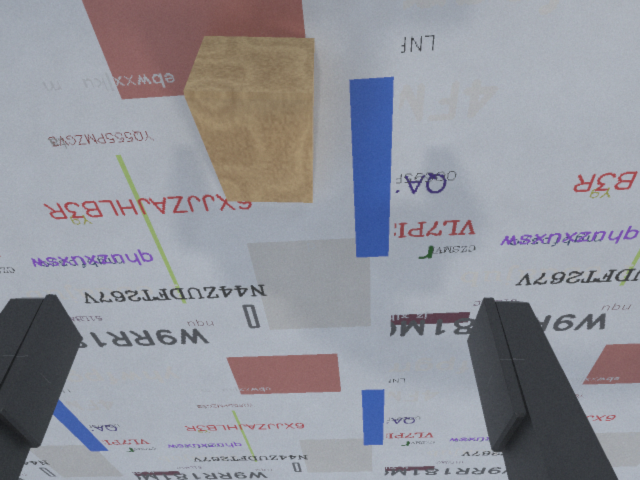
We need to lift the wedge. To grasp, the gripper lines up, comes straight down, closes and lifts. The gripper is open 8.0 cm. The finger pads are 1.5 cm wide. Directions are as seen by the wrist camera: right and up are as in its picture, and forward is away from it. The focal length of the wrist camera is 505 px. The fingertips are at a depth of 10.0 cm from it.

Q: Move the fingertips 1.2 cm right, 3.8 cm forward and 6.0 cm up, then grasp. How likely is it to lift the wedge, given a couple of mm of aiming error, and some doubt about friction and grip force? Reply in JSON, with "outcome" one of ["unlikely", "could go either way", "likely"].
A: {"outcome": "could go either way"}

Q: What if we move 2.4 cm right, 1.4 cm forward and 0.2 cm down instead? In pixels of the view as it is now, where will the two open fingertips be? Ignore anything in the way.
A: [209, 314] and [562, 316]
